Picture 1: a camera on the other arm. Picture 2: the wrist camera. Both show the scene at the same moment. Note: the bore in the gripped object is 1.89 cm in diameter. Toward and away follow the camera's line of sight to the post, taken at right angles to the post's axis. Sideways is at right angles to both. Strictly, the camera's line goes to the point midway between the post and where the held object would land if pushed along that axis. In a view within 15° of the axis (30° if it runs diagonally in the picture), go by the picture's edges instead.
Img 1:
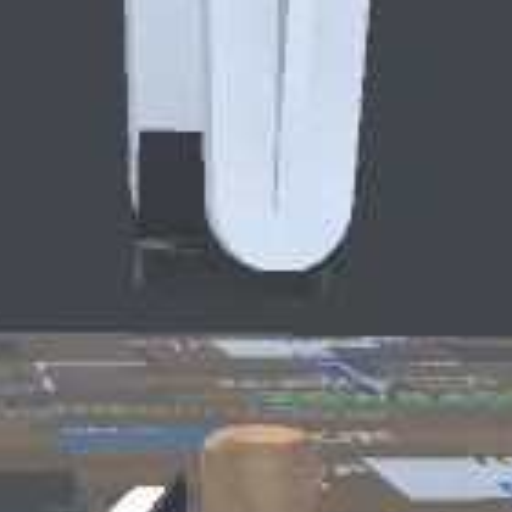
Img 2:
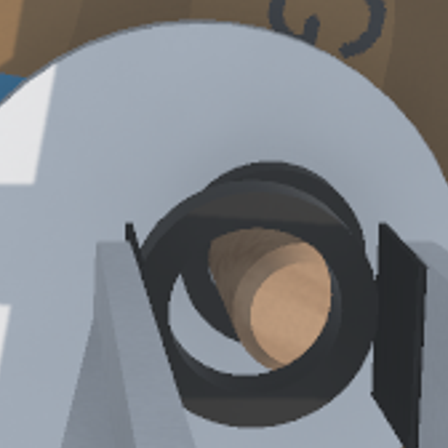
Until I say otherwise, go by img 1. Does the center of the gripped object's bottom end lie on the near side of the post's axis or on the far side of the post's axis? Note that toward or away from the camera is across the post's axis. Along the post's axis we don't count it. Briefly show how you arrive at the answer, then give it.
Img 1: leading end at [231, 288], post at [261, 433]
Img 2: leading end at [247, 295], post at [305, 315]
Let g be the gap along the axis, d the offset away from img 1's camera, and s the offset to the right in img 1
s ≈ -5.2 mm
In img 1 it looks 20.7 mm out along the axis: 0.98 g + 0.19 d = 20.7
In img 2 it looks -4.9 mm out along the axis: 0.35 g + 0.74 d + 0.57 s = -4.9
Solving: g = 23.8 mm, d = -13.9 mm
So: Near side
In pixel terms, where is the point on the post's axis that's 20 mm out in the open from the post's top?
[266, 305]
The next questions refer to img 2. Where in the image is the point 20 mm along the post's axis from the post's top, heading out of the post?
[336, 368]
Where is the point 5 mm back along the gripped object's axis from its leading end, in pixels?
[254, 309]
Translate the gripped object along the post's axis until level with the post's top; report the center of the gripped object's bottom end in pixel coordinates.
[221, 239]
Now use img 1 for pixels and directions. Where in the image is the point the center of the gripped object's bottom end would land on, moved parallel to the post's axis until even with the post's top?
[226, 451]
